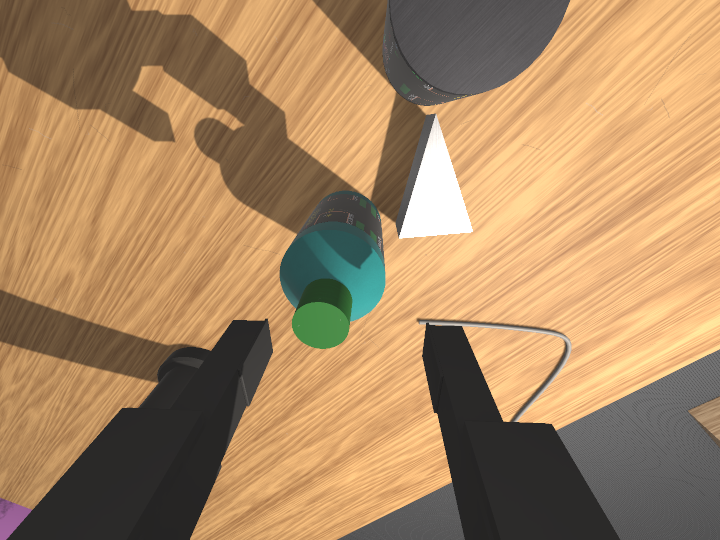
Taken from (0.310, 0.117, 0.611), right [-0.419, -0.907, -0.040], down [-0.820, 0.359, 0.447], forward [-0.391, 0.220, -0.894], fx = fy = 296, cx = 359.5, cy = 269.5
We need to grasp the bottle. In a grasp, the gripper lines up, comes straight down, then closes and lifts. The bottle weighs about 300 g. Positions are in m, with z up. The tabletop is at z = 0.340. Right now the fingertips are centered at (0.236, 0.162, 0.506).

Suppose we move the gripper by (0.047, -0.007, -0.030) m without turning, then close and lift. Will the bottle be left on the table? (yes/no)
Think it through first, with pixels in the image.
Open fingertips: (249, 218) and (394, 220)
Their height above the table: 0.135 m
Way in: clear.
Between the pads: nothing. They close 0.024 m to the side of it.
Answer: yes

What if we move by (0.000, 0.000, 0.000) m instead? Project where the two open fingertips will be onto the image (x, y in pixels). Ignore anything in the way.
(270, 335) and (423, 339)

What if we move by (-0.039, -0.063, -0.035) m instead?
(420, 311) and (546, 314)

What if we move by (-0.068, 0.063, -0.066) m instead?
(275, 369) and (362, 371)

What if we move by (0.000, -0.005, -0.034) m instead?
(296, 293) and (422, 296)

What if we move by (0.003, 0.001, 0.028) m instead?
(241, 378) and (430, 385)

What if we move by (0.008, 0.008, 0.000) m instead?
(246, 328) and (401, 332)

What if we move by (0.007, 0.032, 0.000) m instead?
(205, 346) and (352, 350)

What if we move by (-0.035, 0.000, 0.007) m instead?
(305, 396) and (450, 402)
